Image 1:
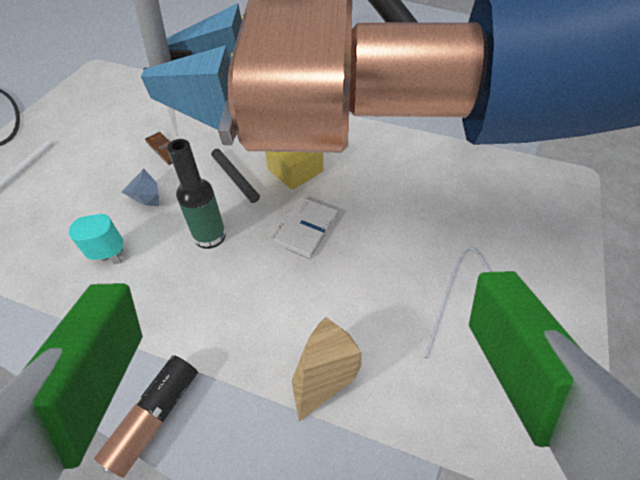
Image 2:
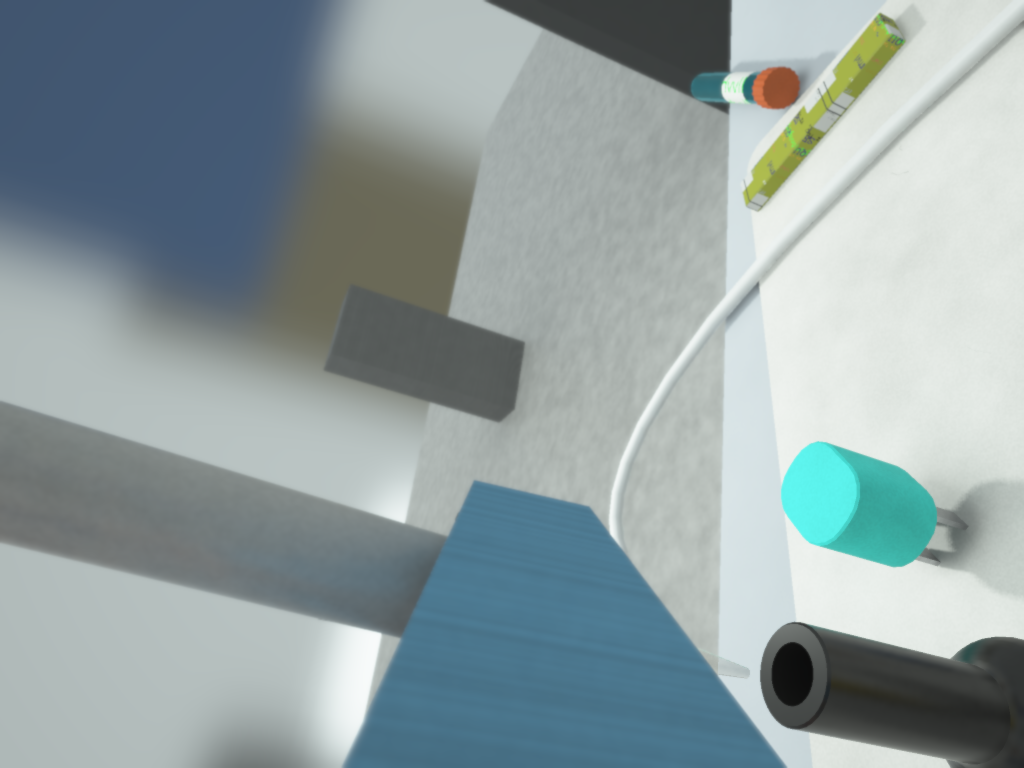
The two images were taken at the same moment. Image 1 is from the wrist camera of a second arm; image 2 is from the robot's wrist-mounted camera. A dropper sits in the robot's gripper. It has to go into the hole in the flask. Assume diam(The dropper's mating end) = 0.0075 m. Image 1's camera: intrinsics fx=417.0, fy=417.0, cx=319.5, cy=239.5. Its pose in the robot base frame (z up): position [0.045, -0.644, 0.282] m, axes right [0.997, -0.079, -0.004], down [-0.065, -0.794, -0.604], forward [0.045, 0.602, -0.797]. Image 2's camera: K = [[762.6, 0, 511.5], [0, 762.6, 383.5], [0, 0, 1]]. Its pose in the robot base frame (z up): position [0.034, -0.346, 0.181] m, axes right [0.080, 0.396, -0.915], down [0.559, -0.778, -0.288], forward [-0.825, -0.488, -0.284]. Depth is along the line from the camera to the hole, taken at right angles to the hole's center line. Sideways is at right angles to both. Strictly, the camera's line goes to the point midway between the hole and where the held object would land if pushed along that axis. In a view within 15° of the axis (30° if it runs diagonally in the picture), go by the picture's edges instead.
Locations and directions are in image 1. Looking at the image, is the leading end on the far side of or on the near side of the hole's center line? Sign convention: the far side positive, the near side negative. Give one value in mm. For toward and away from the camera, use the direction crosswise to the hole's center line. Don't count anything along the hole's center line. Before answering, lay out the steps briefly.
Image 1: leading end at (176, 135), hole at (178, 145)
Image 2: leading end at (746, 673), hole at (791, 673)
Let g be the gap along the axis, d the offset away from image 1's camera, and s the offset to the right in image 1
s ≈ 1.1 mm
In image 1 it looks 6.1 mm out along the axis: 0.79 g + 0.61 d = 6.1
In image 2 it looks 6.1 mm out along the axis: 0.76 g - 0.31 d - 0.57 s = 6.1
Solving: g = 8.5 mm, d = -1.0 mm
=> -1.0
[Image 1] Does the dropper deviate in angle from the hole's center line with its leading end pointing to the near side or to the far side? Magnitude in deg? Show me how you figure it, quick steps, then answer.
Leading end at (176, 135)
50 mm back along its center line: (158, 58)
If it were straight, that would be at (151, 63)
The difference has a component of 4.5 px to the far side
At about 0.94 px/mm, that's 4.5 / 0.94 = 4.8 mm
Its rear end leans asin(4.8 / 50) = 6° that way, so its leading end points to the near side
=> 6° to the near side
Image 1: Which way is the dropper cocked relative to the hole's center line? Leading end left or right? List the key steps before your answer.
Leading end at (176, 135)
50 mm back along its center line: (158, 58)
If it were straight, that would be at (151, 63)
The difference has a component of 8.7 px right
At about 1.85 px/mm, that's 8.7 / 1.85 = 4.7 mm
Its rear end leans asin(4.7 / 50) = 5° that way, so its leading end points left
=> Left
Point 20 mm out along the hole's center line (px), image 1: (169, 120)
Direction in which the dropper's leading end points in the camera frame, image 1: [-0.05, 0.70, 0.71]
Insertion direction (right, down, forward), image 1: [0.00, 0.60, 0.80]
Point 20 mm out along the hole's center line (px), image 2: (677, 648)
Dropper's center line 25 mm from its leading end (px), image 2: (607, 635)
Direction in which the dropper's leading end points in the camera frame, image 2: [0.85, 0.35, 0.39]
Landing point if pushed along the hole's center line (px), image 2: (793, 683)
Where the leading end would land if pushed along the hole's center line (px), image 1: (180, 145)
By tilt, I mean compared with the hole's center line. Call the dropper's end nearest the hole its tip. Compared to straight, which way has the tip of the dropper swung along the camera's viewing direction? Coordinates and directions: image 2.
Away from the camera
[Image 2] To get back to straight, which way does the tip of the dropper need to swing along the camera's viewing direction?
Toward the camera
